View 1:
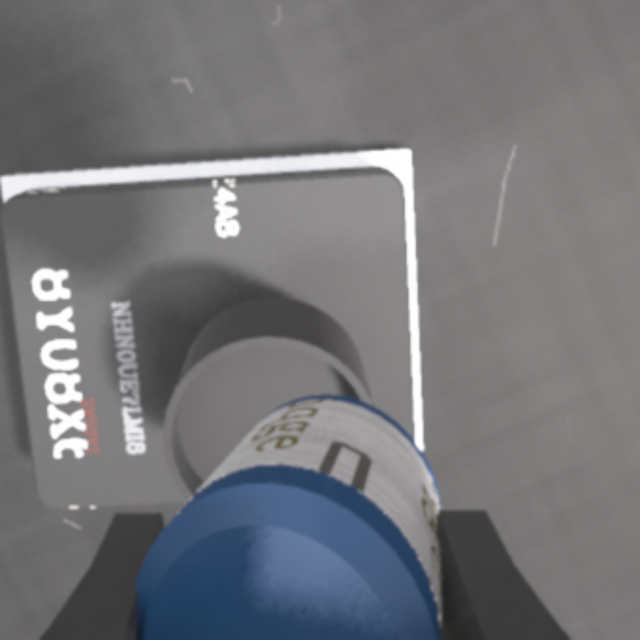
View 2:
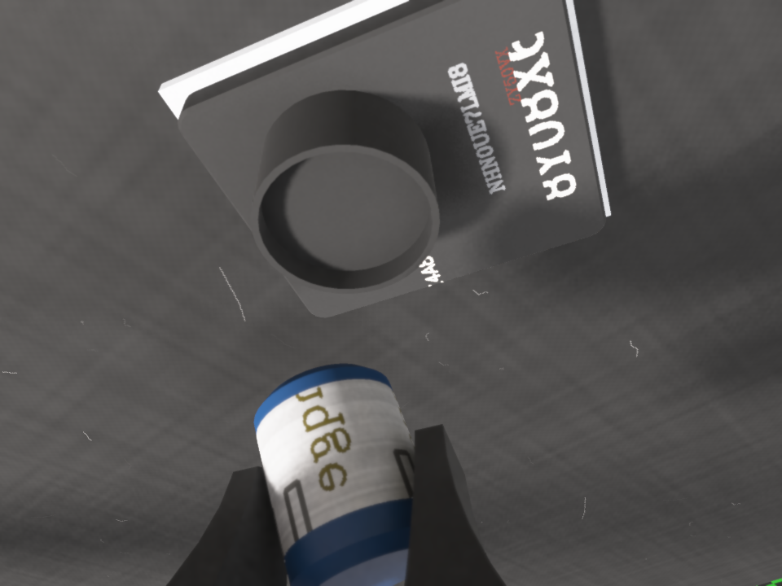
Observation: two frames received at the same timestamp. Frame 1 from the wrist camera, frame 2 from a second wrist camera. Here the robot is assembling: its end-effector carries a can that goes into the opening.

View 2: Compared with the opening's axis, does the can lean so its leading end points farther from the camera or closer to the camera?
Closer
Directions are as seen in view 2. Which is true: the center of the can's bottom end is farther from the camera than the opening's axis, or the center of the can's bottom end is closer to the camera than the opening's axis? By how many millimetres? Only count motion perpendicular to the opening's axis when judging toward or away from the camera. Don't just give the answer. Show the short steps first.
View 2: leading end at (320, 396), opening at (346, 227)
View 1: leading end at (335, 493), opening at (270, 440)
Let g be the gap along the axis, d the offset away from view 2's camera, and s the offset to the right in view 2
s ≈ -3.5 mm
In view 2 it looks 27.2 mm out along the axis: 0.62 g + 0.78 d + 0.02 s = 27.2
In view 1 it looks 5.0 mm out along the axis: 0.51 g - 0.81 d - 0.28 s = 5.0
Solving: g = 28.0 mm, d = 12.7 mm
So: Farther, 12.7 mm
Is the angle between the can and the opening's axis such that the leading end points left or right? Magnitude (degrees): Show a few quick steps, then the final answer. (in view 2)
Leading end at (320, 396)
20 mm back along its center line: (356, 515)
If it were straight, that would be at (316, 515)
The difference has a component of 40.9 px right
At about 7.15 px/mm, that's 40.9 / 7.15 = 5.7 mm
Its rear end leans asin(5.7 / 20) = 17° that way, so its leading end points left
So: Left, 17°
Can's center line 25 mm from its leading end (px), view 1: (281, 634)
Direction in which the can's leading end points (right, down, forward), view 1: [0.25, 0.07, 0.97]
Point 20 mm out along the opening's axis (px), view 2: (345, 307)
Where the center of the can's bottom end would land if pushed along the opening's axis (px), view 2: (325, 277)
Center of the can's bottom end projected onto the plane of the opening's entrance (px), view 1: (322, 378)
